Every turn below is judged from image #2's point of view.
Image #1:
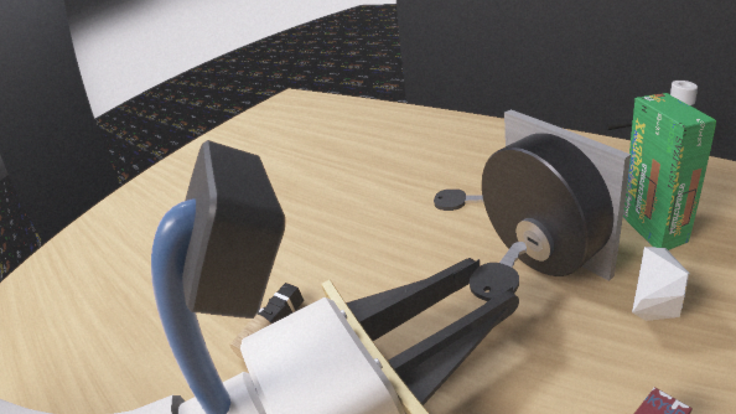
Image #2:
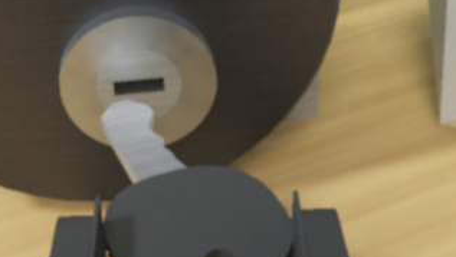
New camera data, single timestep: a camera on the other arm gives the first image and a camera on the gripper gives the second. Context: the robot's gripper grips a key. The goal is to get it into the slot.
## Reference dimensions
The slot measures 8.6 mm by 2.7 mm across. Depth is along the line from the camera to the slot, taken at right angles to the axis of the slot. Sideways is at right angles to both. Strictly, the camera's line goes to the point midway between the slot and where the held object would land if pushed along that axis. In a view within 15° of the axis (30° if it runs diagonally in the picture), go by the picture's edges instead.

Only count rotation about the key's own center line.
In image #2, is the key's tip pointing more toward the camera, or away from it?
Away

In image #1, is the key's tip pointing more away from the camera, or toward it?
Away
